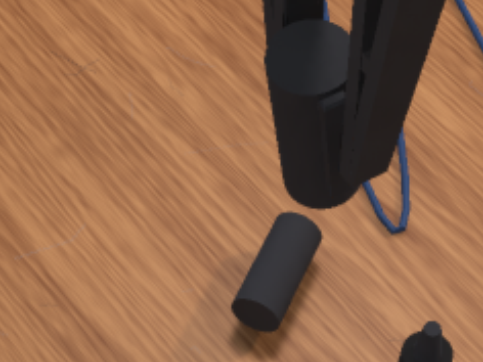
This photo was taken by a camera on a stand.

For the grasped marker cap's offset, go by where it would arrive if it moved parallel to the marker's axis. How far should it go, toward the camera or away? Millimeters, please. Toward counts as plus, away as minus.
+25.2 mm
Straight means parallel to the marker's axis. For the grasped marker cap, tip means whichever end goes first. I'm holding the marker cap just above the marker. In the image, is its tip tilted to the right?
Yes
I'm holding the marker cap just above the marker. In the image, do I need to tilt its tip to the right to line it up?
No
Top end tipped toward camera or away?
toward
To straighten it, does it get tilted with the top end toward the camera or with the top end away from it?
Top away
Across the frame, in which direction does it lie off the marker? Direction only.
left
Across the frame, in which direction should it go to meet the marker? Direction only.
right
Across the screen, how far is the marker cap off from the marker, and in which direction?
25.1 mm to the left
